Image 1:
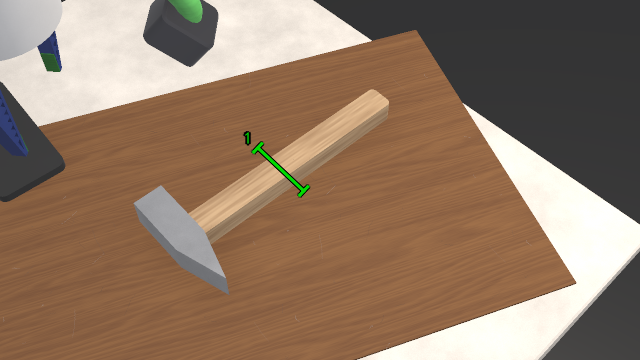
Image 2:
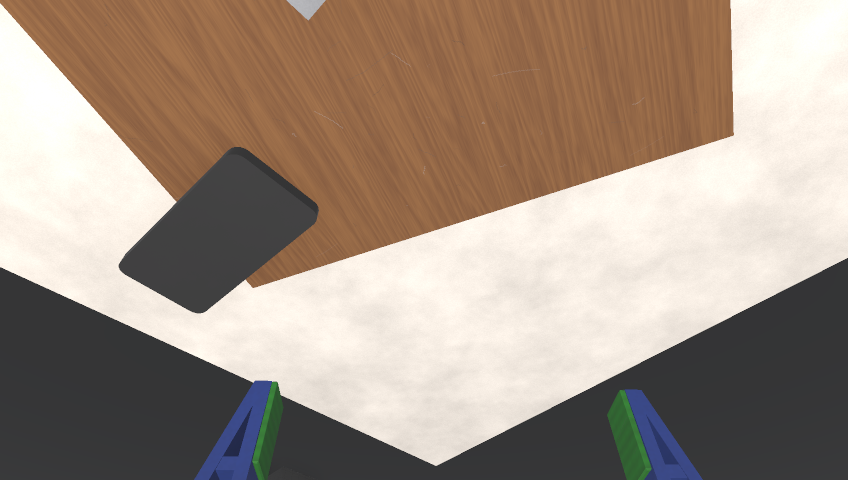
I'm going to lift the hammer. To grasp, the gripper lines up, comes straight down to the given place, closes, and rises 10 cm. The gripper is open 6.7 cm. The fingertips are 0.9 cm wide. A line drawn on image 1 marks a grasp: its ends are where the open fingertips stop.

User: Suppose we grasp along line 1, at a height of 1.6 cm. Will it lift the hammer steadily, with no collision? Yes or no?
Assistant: No
